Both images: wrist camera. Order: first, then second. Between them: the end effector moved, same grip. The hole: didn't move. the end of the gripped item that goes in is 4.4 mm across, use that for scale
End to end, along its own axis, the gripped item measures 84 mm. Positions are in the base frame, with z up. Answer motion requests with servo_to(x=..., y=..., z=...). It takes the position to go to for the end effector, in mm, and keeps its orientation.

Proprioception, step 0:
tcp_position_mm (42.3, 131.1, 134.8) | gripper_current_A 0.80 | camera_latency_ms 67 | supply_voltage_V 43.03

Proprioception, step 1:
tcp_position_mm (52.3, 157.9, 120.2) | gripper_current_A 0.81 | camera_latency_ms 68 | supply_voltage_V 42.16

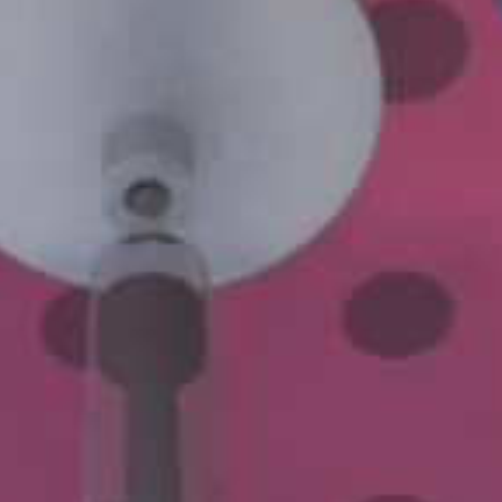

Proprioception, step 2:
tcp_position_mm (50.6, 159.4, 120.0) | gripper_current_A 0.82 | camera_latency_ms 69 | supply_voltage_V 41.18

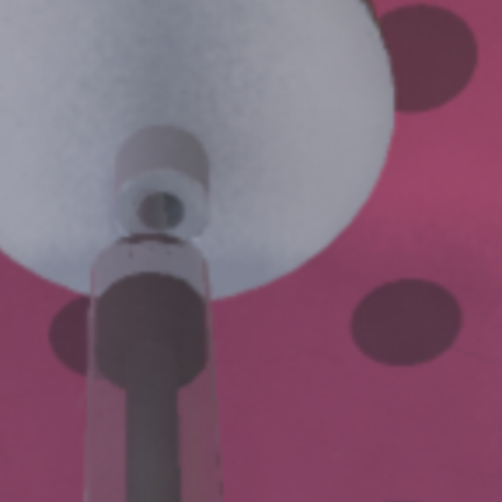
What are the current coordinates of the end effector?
(50.6, 159.4, 120.0)

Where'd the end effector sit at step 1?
(52.3, 157.9, 120.2)
